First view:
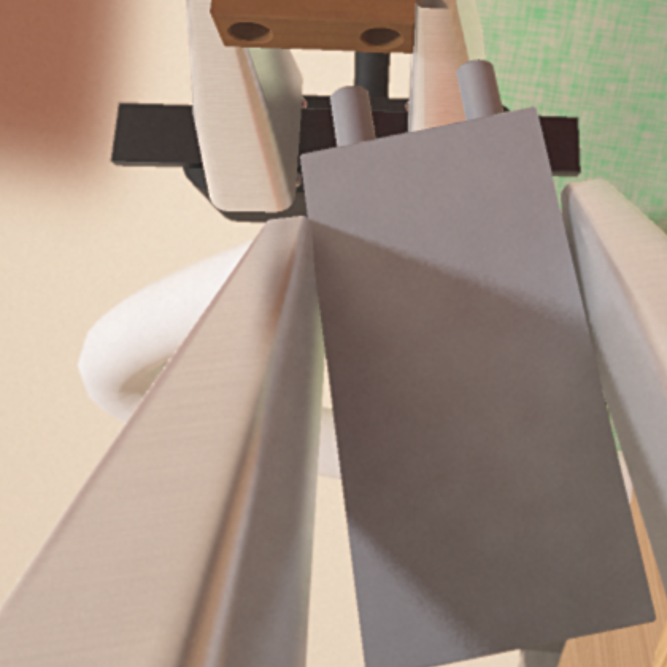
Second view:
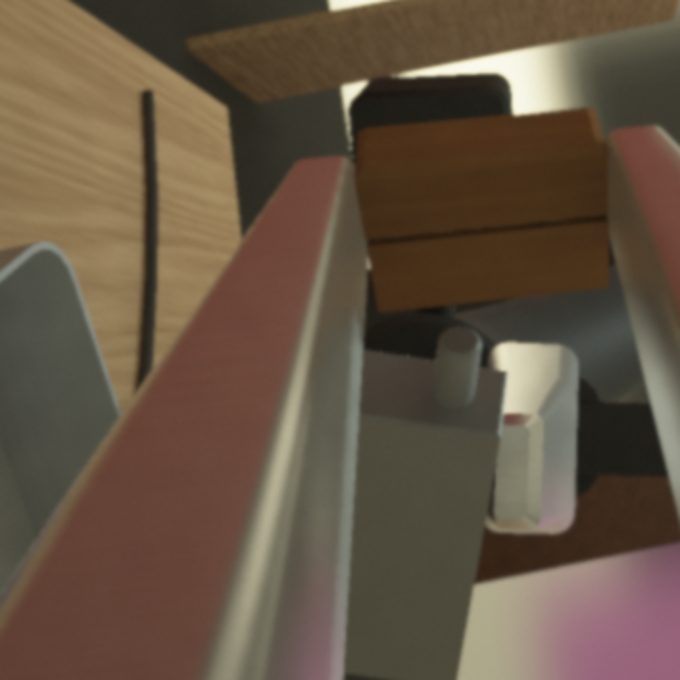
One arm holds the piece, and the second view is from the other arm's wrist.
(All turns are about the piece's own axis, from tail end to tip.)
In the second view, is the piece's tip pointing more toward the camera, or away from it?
toward
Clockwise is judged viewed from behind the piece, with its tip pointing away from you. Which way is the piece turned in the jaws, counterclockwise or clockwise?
counterclockwise
